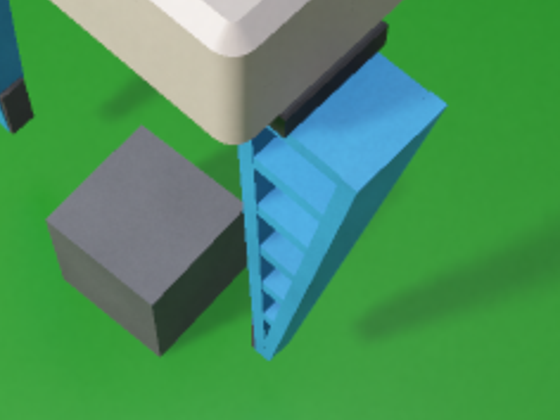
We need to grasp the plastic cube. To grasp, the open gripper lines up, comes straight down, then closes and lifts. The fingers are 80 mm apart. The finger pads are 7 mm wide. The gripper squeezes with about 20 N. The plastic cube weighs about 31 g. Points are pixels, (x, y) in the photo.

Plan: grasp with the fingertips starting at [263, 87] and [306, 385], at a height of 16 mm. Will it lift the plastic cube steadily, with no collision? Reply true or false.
false
